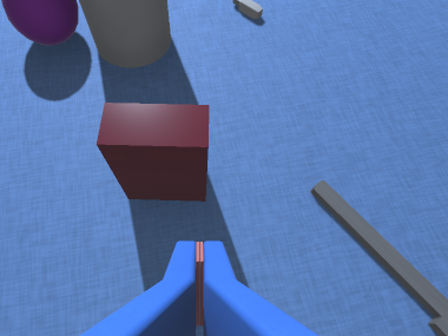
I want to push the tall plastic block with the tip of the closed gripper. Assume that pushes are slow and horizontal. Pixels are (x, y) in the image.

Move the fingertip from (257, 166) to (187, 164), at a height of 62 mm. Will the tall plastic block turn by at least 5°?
Yes.
